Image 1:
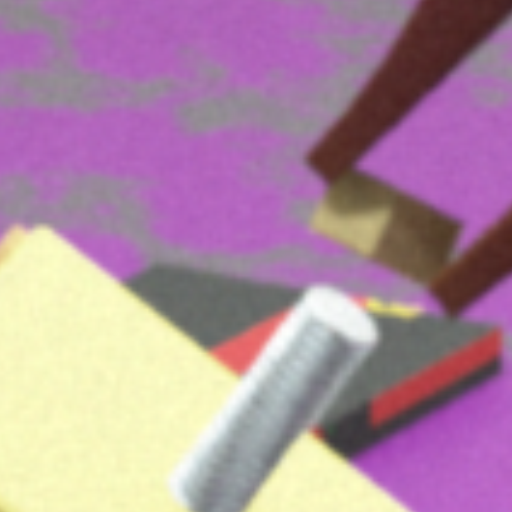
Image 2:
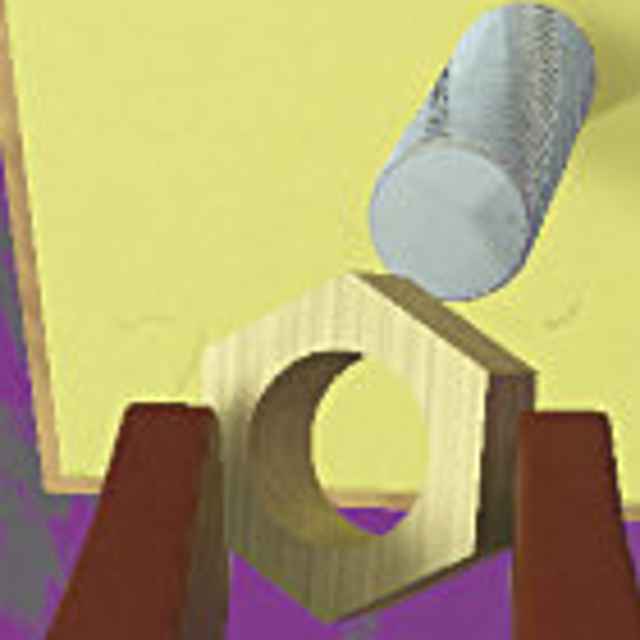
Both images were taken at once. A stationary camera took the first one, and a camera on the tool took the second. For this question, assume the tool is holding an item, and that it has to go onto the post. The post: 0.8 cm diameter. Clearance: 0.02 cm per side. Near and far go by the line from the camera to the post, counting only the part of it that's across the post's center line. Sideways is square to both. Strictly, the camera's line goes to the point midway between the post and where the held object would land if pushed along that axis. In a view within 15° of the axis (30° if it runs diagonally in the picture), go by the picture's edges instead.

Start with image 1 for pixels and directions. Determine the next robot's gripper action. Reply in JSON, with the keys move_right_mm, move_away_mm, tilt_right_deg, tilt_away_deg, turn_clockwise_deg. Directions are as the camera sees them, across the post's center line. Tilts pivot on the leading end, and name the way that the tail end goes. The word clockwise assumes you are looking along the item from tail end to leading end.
{"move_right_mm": 1.0, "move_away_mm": 7.1, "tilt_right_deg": 11, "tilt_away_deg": -23, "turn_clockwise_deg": 0}
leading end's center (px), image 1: (371, 260)
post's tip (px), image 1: (344, 314)
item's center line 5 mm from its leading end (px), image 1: (395, 210)
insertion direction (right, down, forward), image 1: [-0.54, 0.78, 0.31]
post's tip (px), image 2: (449, 224)
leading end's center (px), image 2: (397, 445)
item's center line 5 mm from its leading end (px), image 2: (353, 448)
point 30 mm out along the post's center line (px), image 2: (303, 512)
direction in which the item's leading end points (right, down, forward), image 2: [0.38, -0.12, 0.92]
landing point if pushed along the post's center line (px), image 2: (433, 367)
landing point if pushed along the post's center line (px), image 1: (317, 331)
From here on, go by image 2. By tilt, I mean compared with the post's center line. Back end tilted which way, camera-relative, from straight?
Toward the camera.
